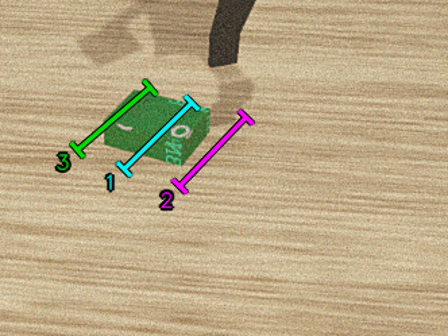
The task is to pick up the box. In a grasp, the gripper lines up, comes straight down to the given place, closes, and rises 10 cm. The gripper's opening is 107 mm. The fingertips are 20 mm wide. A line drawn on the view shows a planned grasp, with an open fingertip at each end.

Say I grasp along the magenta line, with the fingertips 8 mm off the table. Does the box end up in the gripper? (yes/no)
no
